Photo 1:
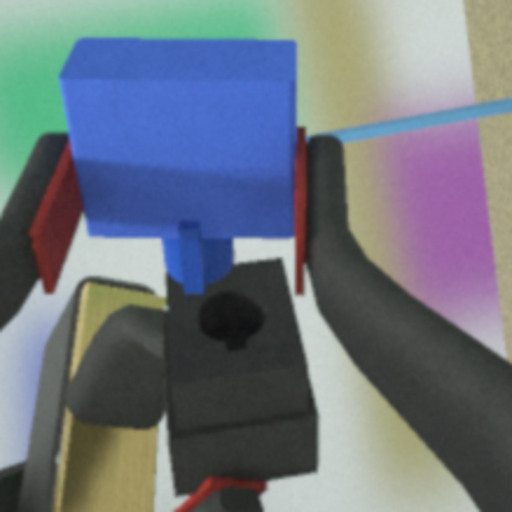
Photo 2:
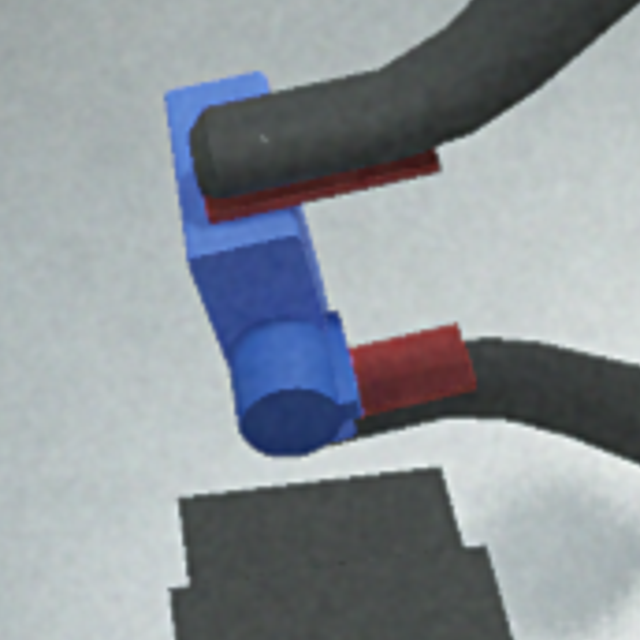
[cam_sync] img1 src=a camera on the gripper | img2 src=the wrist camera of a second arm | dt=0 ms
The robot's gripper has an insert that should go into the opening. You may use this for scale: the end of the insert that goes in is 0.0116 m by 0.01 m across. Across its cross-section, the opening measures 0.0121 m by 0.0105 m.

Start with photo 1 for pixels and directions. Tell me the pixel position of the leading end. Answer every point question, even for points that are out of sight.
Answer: [199, 261]
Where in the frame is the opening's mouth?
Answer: [231, 315]
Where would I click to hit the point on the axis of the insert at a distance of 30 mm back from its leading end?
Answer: [184, 82]
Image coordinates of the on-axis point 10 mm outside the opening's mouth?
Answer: [229, 266]
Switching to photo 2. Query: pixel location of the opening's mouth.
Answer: [315, 549]
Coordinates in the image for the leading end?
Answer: [292, 424]
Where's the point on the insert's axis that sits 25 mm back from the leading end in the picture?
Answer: [259, 245]
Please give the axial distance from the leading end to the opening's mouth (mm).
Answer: 12 mm
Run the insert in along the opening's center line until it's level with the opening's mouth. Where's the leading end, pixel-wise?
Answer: [311, 521]
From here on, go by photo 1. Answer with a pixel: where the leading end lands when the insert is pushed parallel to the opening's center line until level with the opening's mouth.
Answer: [204, 318]
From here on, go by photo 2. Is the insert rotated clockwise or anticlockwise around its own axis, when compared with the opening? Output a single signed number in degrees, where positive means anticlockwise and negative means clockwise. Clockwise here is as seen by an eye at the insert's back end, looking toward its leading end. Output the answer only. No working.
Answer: -11
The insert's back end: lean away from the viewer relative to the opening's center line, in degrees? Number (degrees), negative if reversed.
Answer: 0
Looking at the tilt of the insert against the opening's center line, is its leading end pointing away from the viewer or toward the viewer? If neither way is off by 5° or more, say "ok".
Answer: ok
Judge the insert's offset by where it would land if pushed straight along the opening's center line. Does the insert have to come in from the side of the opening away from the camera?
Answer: No
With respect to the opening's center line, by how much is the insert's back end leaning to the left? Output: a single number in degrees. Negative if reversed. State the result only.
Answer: -1
